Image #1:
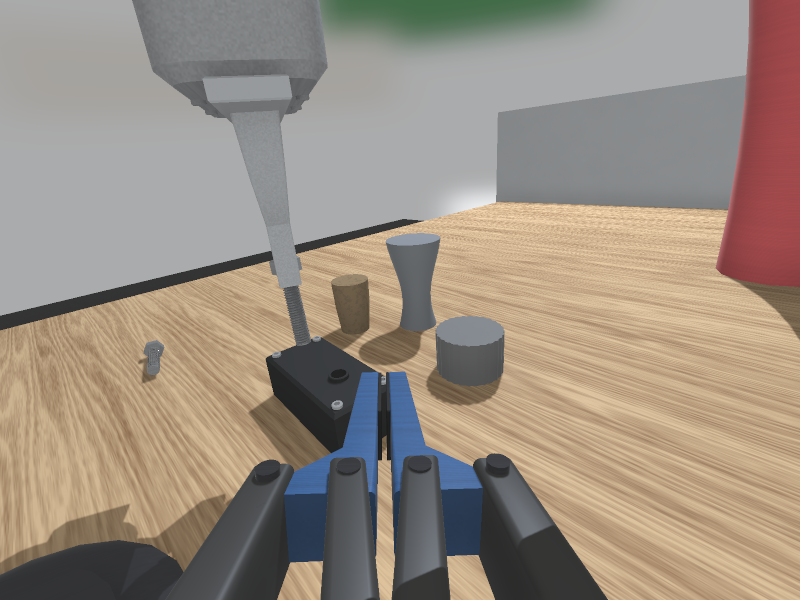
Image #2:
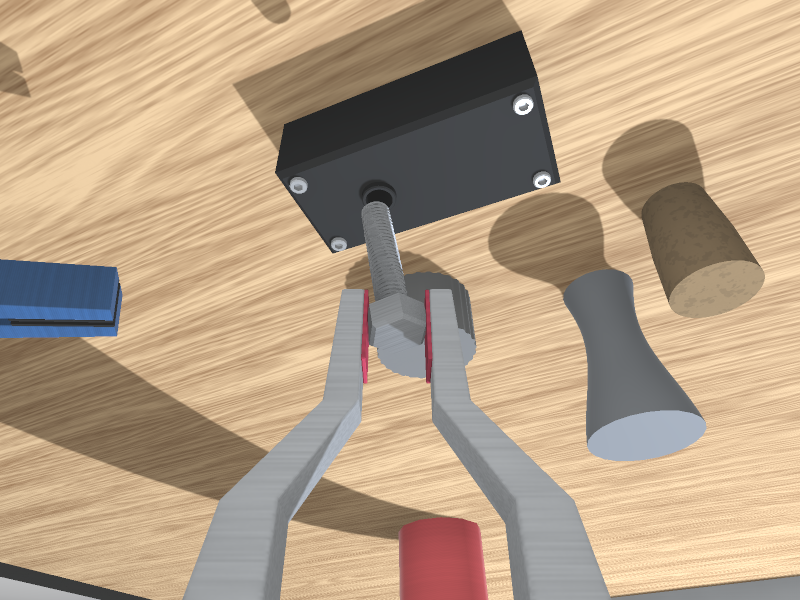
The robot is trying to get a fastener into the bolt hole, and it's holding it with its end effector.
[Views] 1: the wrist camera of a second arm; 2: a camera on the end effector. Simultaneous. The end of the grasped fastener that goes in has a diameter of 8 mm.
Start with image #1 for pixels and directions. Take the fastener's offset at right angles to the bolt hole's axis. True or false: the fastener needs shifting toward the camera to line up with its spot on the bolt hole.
False

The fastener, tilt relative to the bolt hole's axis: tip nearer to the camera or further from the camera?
Nearer

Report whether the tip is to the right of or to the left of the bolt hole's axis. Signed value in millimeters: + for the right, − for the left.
-14.8
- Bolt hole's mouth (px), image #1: [338, 373]
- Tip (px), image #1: [303, 342]
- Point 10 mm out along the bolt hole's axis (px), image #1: [335, 357]
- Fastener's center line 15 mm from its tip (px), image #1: [297, 314]
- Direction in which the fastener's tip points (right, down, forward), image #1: [0.15, 0.95, 0.26]
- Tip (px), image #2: [375, 212]
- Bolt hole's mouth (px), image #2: [379, 200]
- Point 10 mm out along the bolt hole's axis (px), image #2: [379, 221]
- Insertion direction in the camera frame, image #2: [-0.02, -0.78, 0.63]
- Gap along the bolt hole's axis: 22.6 mm
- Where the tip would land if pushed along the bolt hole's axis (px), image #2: [375, 161]
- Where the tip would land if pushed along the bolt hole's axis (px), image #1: [310, 380]

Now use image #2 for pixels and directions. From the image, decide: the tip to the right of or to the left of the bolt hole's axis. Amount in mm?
1.1 mm left

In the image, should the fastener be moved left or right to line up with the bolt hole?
Right
